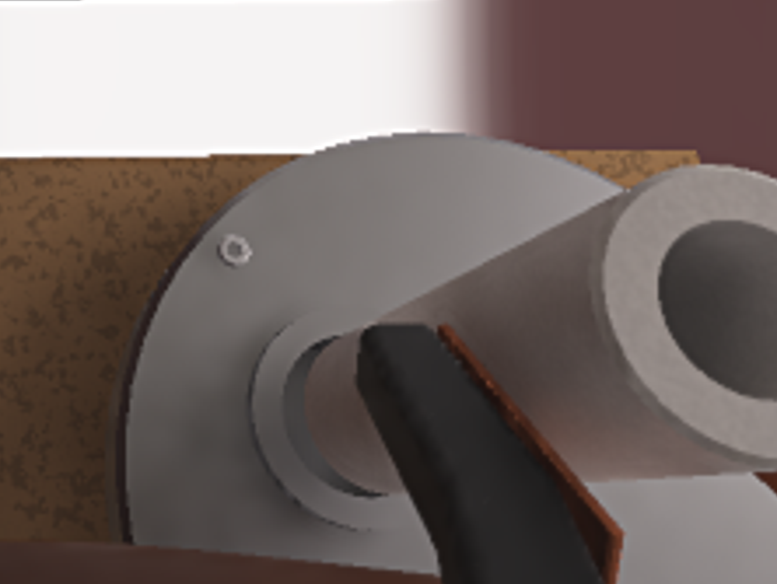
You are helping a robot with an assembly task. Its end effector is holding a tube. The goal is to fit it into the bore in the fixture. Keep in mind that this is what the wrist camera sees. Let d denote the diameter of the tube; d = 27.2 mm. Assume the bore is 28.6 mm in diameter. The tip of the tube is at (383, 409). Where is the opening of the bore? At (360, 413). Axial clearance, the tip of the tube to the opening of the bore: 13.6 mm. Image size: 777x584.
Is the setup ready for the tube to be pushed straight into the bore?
Yes. It's lined up and straight, so guide it straight in.

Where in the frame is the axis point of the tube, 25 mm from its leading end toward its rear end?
(438, 394)

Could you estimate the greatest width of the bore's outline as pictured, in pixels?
171

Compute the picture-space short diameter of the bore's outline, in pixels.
148

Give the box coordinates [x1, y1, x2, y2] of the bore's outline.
[281, 334, 439, 497]

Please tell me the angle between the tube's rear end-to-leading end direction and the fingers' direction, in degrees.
37

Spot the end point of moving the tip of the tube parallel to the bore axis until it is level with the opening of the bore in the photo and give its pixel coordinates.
(359, 416)

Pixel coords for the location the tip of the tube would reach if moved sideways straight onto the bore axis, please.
(385, 406)
